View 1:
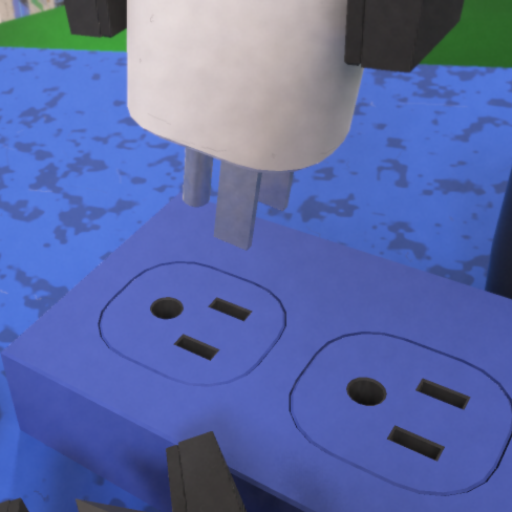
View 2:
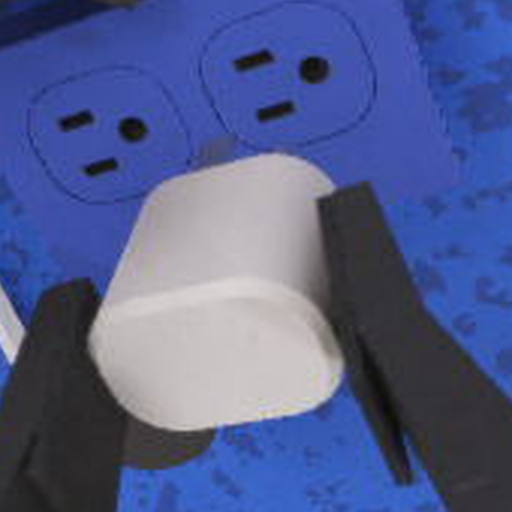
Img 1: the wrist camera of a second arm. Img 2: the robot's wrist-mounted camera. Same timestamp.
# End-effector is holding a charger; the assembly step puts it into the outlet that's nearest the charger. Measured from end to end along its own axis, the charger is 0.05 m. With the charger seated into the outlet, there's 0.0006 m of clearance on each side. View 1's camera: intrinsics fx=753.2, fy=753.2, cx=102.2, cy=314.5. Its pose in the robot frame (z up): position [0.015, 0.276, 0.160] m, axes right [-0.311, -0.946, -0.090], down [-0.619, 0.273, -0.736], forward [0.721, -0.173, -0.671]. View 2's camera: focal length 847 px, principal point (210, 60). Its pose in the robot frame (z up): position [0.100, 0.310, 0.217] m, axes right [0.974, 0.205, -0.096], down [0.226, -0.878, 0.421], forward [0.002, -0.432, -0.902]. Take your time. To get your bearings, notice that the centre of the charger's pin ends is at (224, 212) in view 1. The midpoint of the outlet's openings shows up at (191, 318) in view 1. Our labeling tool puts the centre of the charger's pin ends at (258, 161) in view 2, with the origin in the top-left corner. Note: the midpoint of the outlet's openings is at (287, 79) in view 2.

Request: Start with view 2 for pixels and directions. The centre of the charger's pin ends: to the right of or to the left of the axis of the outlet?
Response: Left
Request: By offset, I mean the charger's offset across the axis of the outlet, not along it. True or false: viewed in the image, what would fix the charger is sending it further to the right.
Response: True
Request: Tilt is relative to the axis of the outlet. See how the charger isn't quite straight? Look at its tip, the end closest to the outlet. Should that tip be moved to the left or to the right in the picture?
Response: Left
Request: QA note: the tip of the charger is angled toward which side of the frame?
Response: Right
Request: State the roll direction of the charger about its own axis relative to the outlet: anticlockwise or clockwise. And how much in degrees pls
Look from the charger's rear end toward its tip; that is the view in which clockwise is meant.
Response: 0.0°
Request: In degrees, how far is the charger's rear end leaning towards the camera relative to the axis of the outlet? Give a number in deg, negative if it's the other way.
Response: -1.4
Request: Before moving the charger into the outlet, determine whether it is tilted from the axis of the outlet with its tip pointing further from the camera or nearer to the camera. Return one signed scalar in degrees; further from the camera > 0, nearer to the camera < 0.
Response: -1.4
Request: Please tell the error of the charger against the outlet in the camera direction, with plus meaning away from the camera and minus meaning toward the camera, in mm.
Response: +4.1 mm
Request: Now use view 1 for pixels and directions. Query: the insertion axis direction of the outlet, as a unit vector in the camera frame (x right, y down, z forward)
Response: [0.09, 0.74, 0.67]
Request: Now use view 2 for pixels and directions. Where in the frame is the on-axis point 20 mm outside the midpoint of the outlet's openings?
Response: (285, 126)
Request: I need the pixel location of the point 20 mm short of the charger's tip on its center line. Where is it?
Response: (242, 228)
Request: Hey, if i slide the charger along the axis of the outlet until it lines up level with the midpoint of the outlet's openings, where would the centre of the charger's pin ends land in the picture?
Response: (263, 95)
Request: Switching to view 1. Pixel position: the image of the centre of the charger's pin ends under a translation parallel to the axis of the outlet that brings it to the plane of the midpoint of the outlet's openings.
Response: (222, 323)
